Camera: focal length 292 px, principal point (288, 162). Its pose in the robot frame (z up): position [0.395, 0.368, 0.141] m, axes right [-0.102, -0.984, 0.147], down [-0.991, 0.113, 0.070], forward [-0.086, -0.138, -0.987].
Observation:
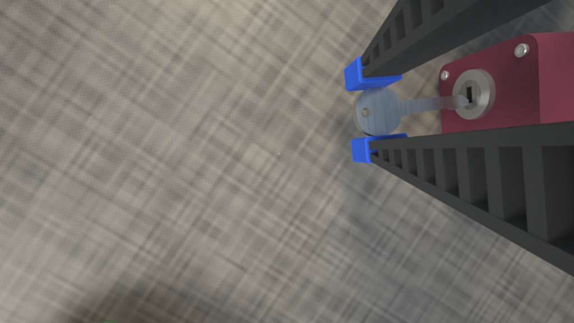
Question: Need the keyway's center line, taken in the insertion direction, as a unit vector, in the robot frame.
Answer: [0.00, -1.00, 0.00]
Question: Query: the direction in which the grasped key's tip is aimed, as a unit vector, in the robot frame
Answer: [0.01, -1.00, -0.03]
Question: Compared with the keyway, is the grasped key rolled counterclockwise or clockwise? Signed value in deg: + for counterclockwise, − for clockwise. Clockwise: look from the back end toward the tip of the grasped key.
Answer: 2
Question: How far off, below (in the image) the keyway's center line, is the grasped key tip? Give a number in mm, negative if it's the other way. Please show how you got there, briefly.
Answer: Tip at (466, 102), keyway at (469, 95)
Gap along the axis ≈ 2.1 mm
Pushed straight in, it lands at (470, 102)
Its miss has a component of 7.4 px toward the bottom of the picture
Scale that way ≈ 2.33 px/mm
Offset = 7.4 / 2.33 = 3.2 mm
Answer: 3.2
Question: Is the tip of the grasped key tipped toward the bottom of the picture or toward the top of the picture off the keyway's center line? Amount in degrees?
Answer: 0°
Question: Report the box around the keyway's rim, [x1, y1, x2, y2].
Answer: [466, 86, 472, 103]
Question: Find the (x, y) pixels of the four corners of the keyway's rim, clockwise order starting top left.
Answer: (466, 87), (471, 86), (472, 102), (467, 103)
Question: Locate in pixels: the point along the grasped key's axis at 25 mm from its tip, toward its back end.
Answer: (414, 108)
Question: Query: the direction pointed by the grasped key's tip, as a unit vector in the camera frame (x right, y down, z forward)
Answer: [0.98, -0.12, 0.16]
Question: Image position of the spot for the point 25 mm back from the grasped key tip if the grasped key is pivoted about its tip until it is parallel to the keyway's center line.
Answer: (413, 107)
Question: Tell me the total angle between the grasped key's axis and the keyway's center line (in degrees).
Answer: 2
